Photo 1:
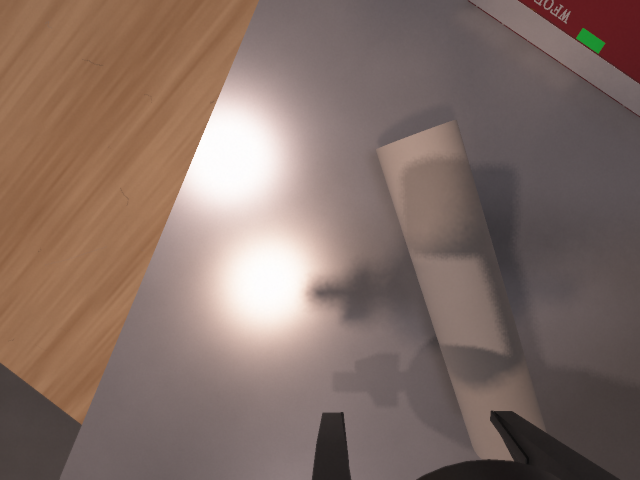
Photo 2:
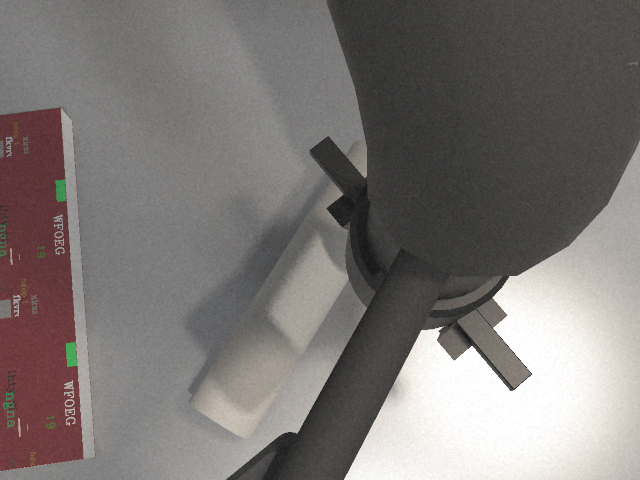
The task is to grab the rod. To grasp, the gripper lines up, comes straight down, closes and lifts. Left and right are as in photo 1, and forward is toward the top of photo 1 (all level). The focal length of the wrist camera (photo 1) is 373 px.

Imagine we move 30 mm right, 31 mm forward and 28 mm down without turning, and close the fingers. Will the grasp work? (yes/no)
no

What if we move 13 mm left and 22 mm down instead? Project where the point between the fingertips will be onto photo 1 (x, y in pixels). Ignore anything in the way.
(373, 383)

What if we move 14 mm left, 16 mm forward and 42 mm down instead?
(365, 331)

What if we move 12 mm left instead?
(384, 415)

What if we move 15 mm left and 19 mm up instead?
(386, 452)

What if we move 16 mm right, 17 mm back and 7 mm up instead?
(464, 470)

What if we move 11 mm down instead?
(408, 399)

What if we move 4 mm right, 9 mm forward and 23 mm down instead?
(413, 364)
